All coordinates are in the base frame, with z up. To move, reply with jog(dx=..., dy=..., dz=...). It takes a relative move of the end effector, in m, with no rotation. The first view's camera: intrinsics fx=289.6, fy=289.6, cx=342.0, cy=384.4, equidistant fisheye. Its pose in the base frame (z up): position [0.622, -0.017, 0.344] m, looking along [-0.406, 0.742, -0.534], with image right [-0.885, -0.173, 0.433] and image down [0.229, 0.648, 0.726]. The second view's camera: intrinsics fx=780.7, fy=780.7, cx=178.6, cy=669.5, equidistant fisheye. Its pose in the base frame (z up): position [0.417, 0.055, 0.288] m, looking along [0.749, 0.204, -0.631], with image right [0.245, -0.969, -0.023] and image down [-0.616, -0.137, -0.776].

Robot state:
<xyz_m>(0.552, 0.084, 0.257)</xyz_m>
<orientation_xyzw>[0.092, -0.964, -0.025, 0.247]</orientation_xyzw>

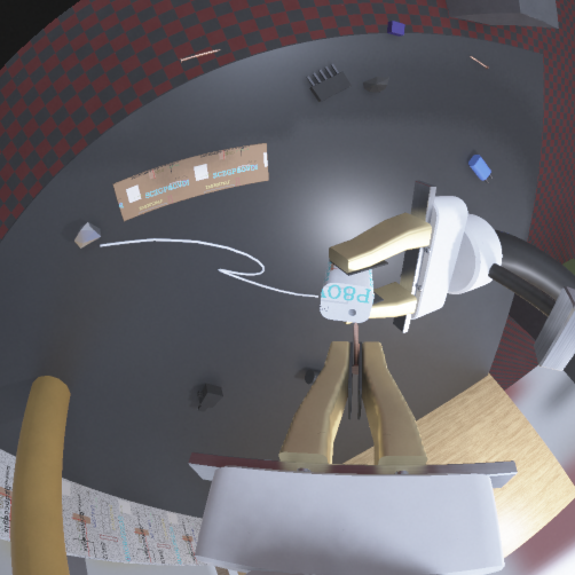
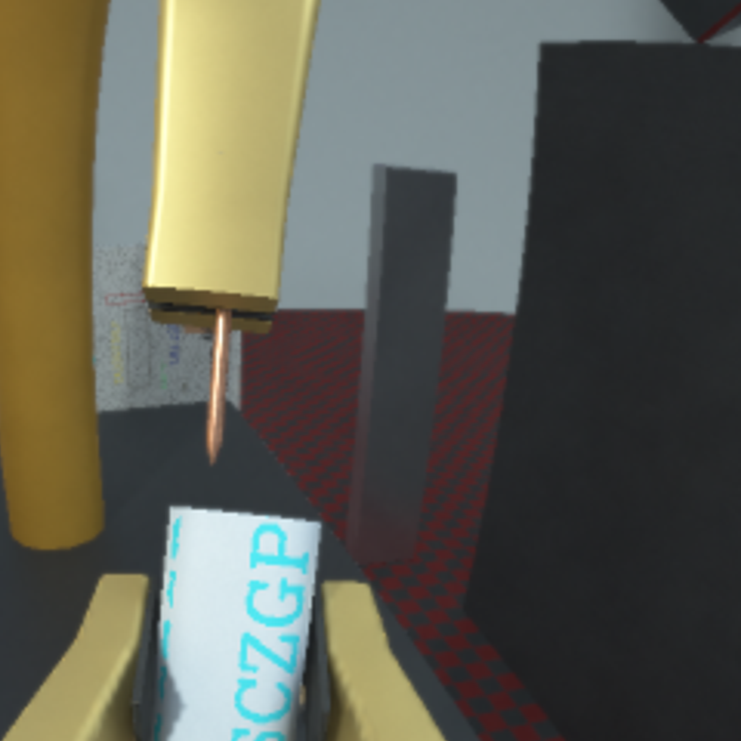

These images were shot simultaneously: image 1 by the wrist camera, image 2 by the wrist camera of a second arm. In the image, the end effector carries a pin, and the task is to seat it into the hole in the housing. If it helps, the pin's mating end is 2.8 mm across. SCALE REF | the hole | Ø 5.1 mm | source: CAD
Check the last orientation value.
[0.092, -0.964, -0.025, 0.247]

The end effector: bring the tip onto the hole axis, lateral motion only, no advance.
jog(dx=0.002, dy=-0.001, dz=-0.001)
